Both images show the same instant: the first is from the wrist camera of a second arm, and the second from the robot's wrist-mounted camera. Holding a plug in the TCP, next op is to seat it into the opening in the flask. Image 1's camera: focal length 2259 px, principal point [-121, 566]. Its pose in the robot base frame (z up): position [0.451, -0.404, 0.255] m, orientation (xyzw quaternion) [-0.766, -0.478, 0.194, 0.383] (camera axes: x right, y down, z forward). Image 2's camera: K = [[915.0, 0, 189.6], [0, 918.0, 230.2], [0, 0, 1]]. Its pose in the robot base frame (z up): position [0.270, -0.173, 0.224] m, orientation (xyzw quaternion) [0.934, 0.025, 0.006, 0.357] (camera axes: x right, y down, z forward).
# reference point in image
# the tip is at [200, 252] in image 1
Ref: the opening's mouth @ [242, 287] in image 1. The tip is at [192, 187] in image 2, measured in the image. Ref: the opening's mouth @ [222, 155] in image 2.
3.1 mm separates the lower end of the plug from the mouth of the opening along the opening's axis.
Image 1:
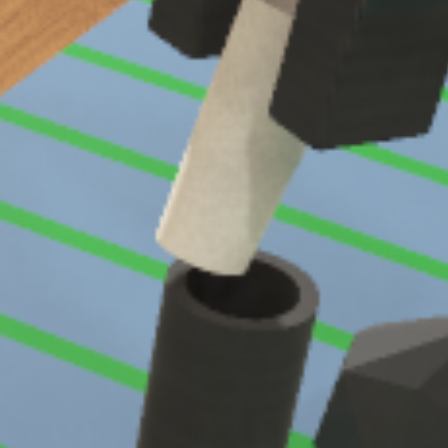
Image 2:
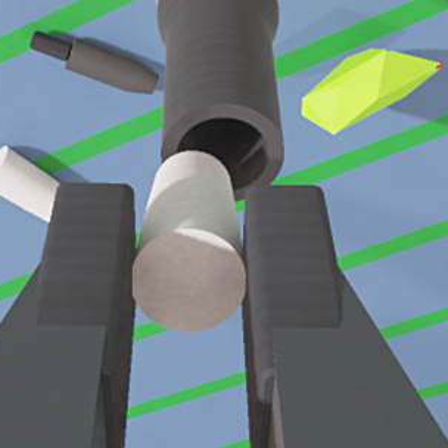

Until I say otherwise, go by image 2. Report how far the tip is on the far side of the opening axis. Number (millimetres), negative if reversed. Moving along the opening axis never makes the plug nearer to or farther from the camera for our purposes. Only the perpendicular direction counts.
3.4
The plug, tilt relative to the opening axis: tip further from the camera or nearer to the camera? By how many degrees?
Further, 18 degrees
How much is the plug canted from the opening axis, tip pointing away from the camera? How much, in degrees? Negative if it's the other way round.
18
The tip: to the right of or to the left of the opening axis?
Left
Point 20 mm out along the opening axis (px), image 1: [273, 132]
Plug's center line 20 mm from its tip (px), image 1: [269, 91]
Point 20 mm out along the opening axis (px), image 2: [225, 250]
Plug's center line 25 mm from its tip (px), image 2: [189, 263]
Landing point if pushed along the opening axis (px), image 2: [192, 174]
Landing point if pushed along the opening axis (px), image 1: [196, 275]
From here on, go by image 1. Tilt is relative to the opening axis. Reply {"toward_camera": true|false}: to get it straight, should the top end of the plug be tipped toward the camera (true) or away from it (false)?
{"toward_camera": true}
